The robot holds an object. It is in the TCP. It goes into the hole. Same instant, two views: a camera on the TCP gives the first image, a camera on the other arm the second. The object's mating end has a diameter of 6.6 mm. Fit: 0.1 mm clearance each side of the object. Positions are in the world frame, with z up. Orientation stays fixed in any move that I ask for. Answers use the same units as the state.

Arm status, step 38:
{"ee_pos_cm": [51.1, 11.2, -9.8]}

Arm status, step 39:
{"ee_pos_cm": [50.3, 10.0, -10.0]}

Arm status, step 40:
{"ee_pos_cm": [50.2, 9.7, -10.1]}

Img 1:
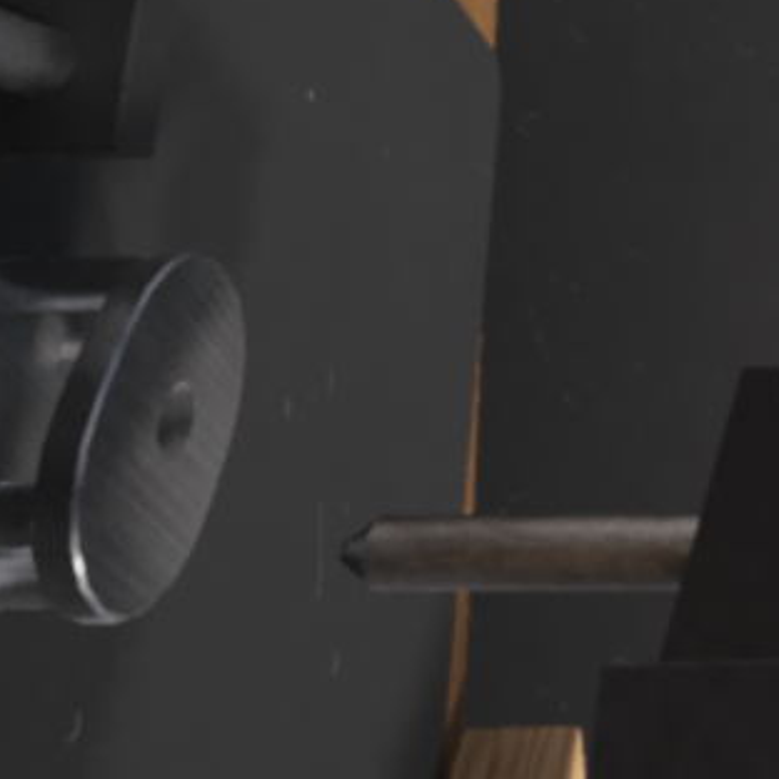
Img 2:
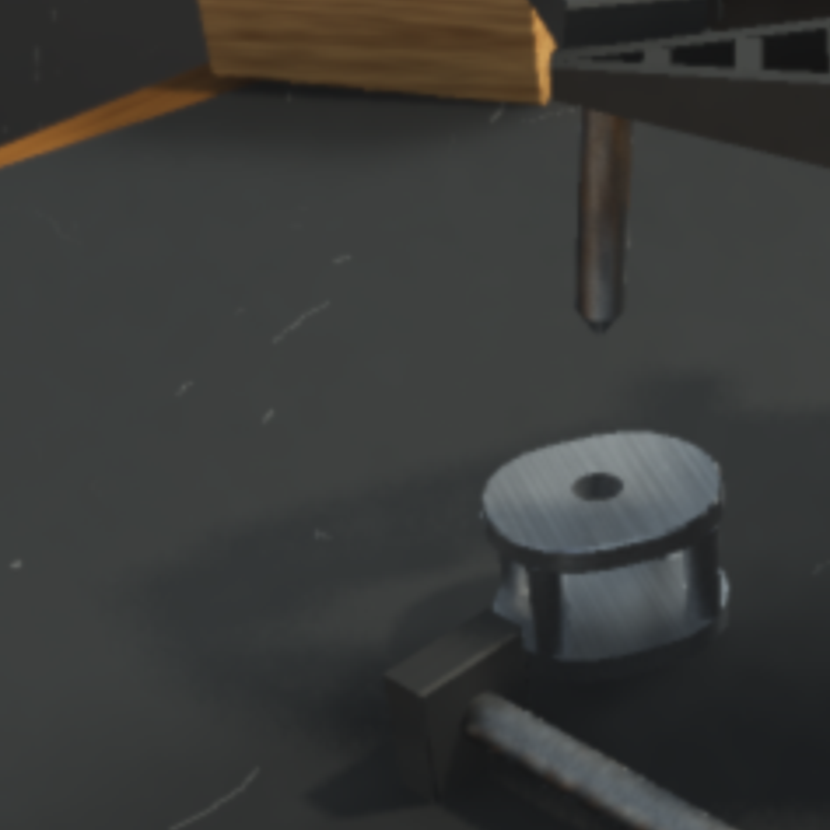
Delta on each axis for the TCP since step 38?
[-0.9, -1.5, -0.3]

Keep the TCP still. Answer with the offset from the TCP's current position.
[0.0, 0.0, 0.0]

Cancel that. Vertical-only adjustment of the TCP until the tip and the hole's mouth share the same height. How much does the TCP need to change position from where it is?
[0.0, 0.0, -1.3]
